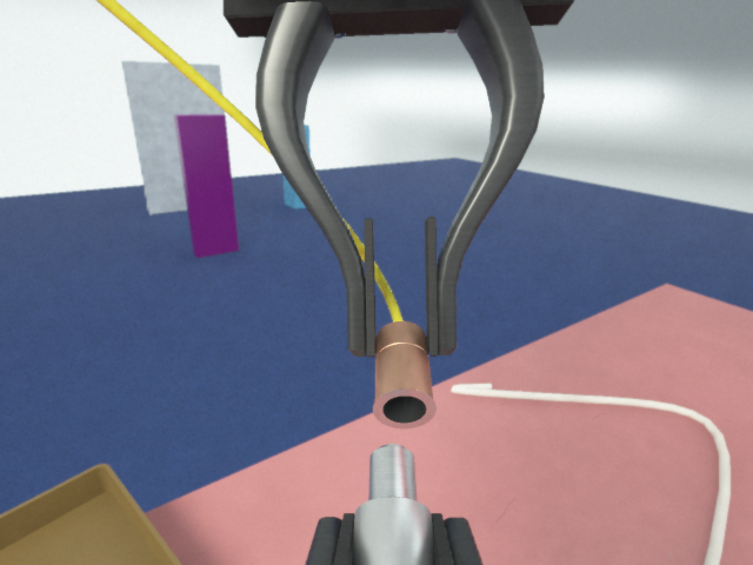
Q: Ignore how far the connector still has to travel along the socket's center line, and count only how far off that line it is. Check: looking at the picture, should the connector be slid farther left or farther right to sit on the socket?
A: Farther right
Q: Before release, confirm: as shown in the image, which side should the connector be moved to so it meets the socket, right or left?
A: Right
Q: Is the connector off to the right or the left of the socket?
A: It's off to the left.
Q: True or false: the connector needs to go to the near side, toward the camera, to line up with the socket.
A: True
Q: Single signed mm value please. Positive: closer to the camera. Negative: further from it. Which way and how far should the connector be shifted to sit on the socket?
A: 2.5
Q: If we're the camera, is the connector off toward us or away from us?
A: away from us
